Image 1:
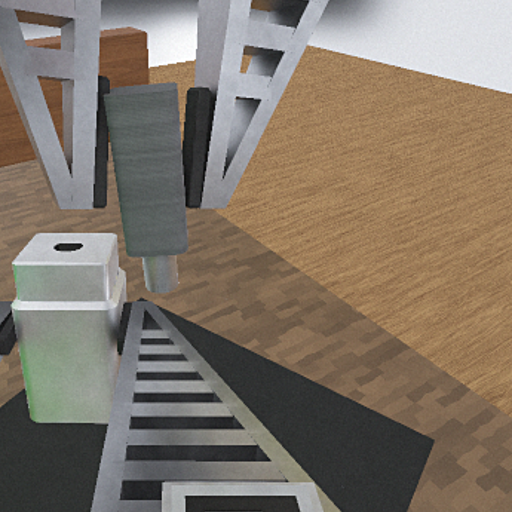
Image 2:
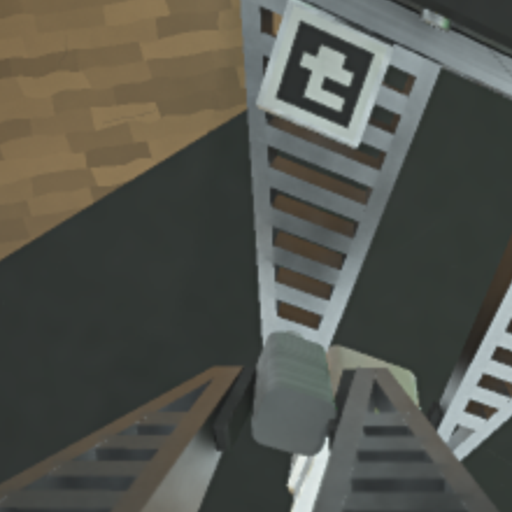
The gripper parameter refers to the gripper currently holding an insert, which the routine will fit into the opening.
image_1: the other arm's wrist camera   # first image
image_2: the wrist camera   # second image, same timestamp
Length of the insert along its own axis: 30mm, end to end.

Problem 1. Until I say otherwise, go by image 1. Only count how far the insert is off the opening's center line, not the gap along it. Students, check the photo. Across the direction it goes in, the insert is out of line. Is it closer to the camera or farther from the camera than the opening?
Closer
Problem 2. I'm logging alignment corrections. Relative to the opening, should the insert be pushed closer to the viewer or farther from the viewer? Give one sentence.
It should be pushed farther from the viewer.
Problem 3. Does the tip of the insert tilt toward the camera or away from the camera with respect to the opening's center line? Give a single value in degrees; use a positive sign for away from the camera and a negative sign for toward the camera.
5
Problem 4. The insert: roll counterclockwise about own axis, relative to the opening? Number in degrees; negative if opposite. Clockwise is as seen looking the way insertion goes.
-1
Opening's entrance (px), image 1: [68, 246]
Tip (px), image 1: [162, 285]
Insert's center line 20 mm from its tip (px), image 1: [149, 164]
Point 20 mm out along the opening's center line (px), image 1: [58, 150]
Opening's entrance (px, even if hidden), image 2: [355, 492]
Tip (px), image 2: [290, 345]
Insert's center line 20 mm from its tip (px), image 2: [292, 392]
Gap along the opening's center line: 2.0 mm
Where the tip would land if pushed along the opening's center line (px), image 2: [291, 341]
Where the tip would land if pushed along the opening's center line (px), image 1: [162, 296]
